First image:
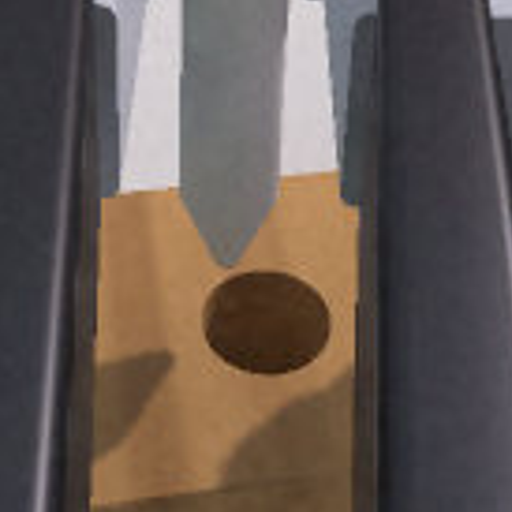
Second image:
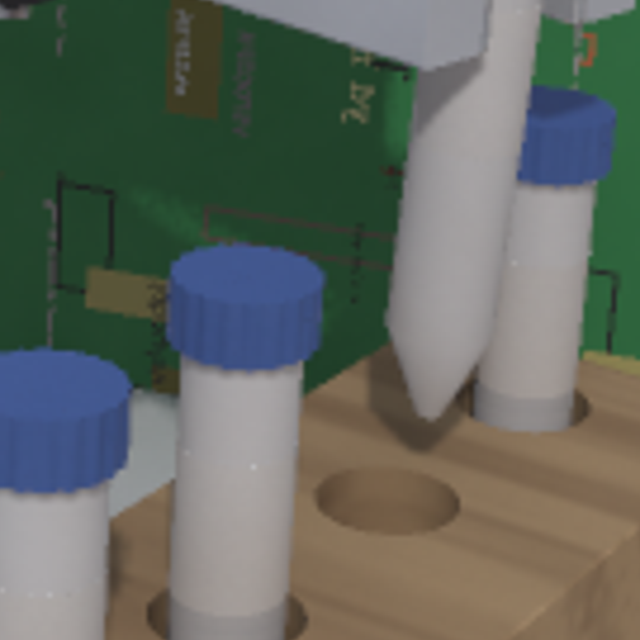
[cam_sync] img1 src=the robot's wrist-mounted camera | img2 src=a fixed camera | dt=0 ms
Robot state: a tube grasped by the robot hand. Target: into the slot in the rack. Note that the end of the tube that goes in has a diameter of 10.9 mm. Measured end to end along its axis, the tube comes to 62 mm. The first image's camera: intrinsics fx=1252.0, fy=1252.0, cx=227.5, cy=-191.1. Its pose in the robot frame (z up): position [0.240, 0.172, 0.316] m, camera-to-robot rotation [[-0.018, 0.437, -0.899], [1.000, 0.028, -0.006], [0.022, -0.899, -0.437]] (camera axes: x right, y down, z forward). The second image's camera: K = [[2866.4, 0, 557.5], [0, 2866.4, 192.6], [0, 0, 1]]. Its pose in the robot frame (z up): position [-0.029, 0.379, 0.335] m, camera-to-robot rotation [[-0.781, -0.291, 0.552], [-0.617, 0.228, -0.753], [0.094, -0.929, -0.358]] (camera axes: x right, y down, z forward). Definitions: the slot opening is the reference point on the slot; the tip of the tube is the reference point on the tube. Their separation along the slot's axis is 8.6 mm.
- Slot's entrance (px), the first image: (266, 320)
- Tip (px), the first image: (226, 260)
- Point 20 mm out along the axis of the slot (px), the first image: (272, 186)
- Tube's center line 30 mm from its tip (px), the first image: (234, 31)
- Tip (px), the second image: (428, 412)
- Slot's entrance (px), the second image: (387, 500)
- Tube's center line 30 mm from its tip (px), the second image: (465, 142)
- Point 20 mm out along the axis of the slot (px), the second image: (402, 320)
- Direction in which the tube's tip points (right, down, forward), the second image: [-0.14, 0.91, 0.39]
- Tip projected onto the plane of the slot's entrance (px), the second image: (422, 487)
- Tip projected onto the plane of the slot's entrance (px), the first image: (224, 315)
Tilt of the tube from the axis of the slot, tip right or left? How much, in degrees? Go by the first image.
0°
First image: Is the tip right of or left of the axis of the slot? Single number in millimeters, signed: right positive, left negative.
-4.8
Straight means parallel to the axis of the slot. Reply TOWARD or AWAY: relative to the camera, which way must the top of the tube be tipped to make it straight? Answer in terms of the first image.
TOWARD
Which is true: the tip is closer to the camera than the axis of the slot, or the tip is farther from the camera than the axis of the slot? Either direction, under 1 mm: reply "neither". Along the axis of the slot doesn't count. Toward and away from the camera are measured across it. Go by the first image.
neither
